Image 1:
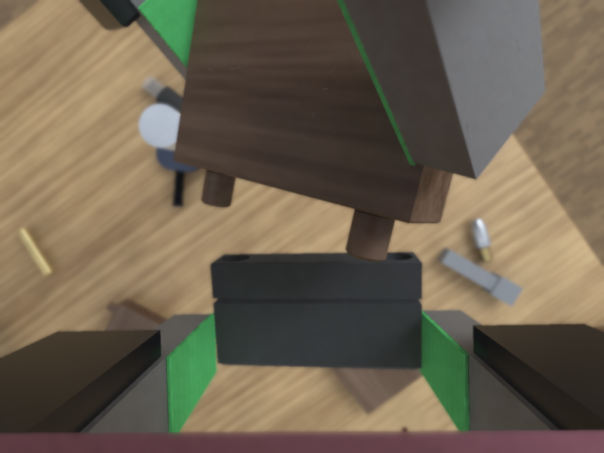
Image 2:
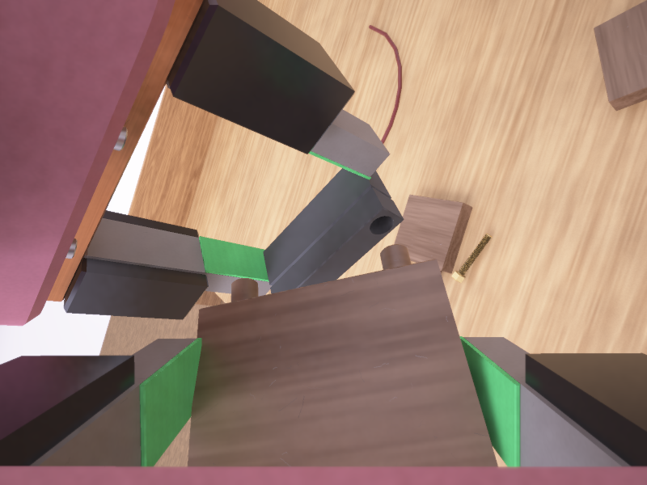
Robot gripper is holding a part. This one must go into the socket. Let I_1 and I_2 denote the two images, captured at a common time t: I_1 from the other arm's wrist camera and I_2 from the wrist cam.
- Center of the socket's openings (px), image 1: (314, 257)
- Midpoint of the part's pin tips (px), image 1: (278, 226)
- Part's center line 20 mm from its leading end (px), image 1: (297, 133)
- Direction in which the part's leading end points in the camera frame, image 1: [-0.20, 0.97, 0.14]
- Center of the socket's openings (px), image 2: (335, 267)
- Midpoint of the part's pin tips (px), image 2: (316, 267)
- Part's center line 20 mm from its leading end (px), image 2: (324, 338)
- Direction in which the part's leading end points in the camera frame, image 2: [-0.10, -0.84, 0.54]
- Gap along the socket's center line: 10.9 mm
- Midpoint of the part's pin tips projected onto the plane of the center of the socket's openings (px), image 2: (308, 239)
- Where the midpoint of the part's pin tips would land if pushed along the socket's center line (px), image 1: (280, 276)
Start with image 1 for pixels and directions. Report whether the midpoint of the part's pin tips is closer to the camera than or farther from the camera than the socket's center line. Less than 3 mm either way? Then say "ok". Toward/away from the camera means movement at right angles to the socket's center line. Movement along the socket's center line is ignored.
Closer
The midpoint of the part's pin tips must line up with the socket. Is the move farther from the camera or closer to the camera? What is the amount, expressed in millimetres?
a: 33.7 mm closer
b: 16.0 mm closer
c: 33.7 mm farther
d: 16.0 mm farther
d
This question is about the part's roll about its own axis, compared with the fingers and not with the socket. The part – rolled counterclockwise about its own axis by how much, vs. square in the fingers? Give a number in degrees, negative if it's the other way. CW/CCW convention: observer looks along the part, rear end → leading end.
+14
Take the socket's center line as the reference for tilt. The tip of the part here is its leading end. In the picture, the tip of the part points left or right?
left
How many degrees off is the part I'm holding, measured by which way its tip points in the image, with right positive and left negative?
-14°
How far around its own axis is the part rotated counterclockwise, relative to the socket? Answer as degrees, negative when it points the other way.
-31
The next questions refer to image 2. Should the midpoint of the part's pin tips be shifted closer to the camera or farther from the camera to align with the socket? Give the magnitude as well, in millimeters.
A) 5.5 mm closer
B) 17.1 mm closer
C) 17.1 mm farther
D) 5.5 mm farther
C
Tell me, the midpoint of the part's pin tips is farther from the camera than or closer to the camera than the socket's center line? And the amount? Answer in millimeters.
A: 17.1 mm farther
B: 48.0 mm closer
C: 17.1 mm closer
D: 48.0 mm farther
C
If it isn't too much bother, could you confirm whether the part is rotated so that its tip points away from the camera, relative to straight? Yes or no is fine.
No
